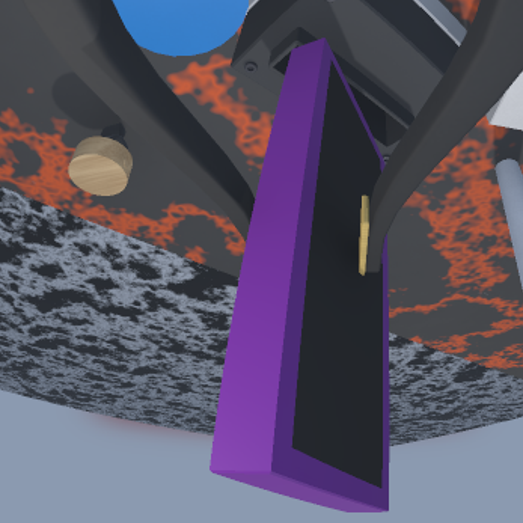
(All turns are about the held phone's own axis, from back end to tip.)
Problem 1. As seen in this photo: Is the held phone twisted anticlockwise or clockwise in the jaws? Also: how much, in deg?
22° anticlockwise
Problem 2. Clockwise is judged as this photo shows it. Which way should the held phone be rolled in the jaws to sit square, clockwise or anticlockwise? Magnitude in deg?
22° clockwise
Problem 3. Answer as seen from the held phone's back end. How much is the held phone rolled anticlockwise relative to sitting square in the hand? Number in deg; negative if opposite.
+22
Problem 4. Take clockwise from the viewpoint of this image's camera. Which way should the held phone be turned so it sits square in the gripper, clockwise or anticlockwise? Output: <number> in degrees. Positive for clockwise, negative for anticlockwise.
+22
